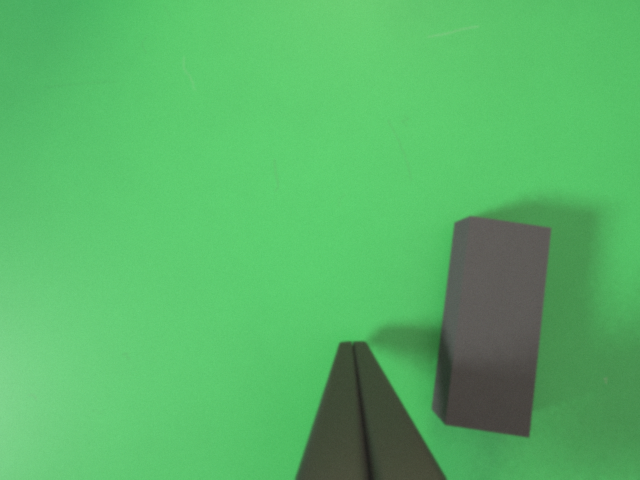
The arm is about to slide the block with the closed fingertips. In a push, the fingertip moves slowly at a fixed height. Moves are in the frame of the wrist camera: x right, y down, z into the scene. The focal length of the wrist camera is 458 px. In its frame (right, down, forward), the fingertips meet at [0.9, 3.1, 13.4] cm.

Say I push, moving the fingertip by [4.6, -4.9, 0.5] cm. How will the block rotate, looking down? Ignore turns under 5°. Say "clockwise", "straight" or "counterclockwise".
clockwise

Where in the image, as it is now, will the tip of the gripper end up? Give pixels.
[504, 181]

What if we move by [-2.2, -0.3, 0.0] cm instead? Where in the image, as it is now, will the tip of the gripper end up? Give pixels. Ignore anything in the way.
[275, 337]

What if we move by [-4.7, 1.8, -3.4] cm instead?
[148, 464]
